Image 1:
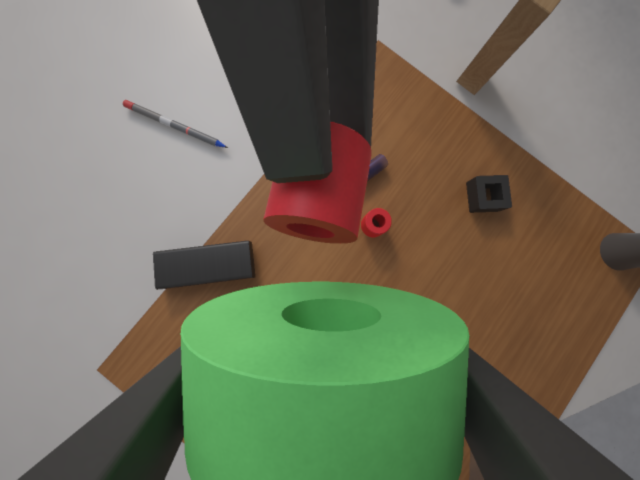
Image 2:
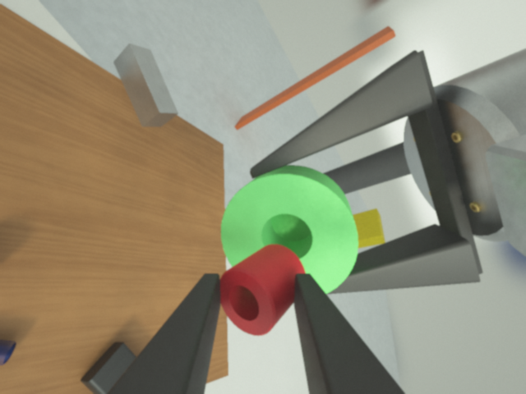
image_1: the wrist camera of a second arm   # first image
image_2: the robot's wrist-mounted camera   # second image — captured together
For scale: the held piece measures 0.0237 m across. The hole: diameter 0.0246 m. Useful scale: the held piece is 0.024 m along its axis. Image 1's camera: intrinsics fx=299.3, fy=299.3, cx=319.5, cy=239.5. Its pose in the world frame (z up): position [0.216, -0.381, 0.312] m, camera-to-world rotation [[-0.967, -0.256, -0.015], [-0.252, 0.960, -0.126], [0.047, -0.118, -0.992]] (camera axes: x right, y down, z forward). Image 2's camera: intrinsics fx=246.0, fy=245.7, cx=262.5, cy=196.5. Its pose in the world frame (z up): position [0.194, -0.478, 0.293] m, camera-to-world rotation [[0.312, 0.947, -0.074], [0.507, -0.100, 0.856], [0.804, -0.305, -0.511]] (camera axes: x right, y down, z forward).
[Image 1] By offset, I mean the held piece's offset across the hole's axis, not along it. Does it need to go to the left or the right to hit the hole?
right
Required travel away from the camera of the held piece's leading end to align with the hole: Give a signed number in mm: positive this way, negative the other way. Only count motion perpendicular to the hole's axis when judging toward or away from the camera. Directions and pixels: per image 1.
-2.0
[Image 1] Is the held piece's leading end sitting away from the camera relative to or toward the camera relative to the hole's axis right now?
away
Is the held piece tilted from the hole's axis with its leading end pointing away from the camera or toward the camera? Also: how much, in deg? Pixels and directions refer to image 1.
toward, 17 deg
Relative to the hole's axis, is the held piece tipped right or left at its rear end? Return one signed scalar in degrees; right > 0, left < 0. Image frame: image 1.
10
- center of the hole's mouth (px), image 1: (331, 312)
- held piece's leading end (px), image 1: (310, 231)
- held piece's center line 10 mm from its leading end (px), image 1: (317, 193)
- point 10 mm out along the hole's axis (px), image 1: (331, 272)
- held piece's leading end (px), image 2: (279, 271)
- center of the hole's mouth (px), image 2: (286, 238)
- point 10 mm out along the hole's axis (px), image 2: (283, 247)
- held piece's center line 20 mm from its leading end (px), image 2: (250, 297)
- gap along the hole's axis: 20.1 mm
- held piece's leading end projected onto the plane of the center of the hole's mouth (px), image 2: (286, 248)
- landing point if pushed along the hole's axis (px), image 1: (310, 309)
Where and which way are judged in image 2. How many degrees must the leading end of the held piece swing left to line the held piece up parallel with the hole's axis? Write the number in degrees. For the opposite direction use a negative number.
20
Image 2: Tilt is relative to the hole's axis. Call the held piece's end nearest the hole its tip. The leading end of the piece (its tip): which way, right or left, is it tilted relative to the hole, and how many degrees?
Right, 20°
